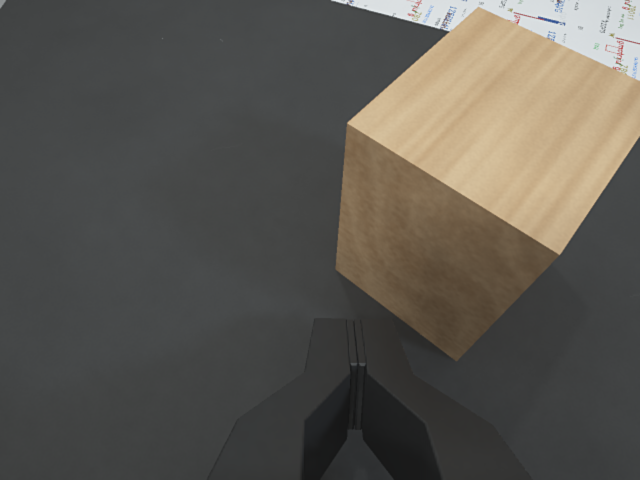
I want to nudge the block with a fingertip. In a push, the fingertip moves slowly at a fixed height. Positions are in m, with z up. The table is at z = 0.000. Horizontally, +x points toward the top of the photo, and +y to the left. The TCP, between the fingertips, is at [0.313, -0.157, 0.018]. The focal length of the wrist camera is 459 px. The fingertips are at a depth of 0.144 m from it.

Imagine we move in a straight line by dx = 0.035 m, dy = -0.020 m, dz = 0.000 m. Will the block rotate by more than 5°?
Yes
